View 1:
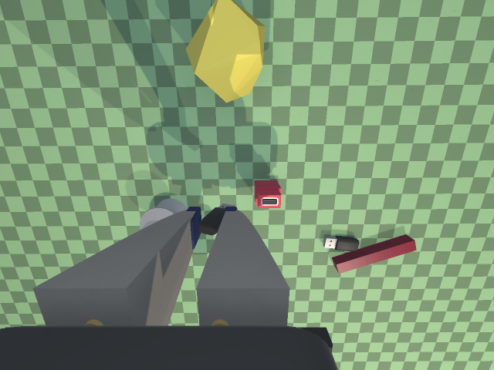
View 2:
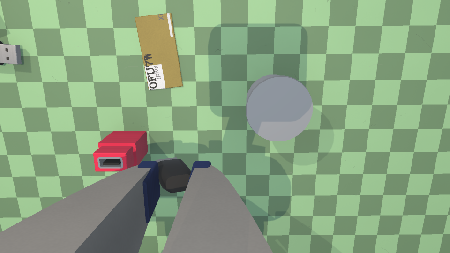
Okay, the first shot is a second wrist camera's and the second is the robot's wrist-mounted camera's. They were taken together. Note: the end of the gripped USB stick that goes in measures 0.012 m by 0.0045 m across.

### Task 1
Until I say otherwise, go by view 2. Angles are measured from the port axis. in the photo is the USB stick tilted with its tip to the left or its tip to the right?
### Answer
left
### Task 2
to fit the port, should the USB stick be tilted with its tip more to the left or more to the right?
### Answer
right
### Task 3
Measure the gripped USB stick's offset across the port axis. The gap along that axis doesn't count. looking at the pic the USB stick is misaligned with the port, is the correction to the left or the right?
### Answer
to the left
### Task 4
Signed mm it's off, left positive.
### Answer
-34.0 mm
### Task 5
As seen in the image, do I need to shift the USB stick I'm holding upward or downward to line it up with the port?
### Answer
downward
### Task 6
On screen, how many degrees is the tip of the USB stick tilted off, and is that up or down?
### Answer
5.0°, down
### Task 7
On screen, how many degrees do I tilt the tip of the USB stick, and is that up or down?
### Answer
5.0°, up
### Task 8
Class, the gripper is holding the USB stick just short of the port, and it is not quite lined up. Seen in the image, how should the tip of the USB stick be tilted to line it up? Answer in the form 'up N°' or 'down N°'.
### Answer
up 5.0°
